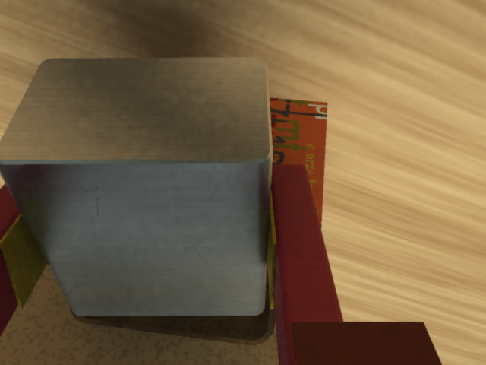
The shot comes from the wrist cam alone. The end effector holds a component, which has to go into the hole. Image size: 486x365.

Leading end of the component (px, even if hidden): [174, 262]
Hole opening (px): [181, 265]
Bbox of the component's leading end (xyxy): [73, 216, 262, 315]
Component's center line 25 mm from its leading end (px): [162, 203]
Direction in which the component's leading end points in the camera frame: [0.01, 0.69, 0.72]
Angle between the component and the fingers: 73°
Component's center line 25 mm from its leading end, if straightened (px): [160, 214]
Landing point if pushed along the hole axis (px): [176, 268]
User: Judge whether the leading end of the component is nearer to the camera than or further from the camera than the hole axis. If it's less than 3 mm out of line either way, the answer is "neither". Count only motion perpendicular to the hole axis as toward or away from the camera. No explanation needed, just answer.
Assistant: neither
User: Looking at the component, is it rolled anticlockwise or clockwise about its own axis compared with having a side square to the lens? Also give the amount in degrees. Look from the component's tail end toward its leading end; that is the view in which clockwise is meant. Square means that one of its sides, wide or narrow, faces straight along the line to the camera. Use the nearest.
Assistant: 15° clockwise
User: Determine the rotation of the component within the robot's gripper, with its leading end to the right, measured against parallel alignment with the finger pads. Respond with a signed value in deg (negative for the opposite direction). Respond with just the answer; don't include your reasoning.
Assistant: 0
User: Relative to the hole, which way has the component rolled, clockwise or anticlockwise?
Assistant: Anticlockwise
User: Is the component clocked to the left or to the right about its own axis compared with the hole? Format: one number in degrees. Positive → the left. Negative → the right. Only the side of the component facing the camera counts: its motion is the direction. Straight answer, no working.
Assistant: -8
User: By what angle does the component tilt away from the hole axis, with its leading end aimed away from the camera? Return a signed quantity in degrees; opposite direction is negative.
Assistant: -7
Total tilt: 7°
